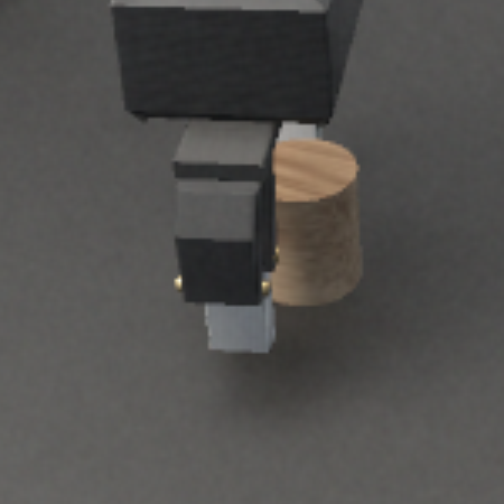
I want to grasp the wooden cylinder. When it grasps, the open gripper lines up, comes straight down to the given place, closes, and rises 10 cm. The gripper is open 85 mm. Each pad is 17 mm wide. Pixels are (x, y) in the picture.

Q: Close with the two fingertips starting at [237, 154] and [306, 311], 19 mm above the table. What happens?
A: It's held firmly, and lifts cleanly.
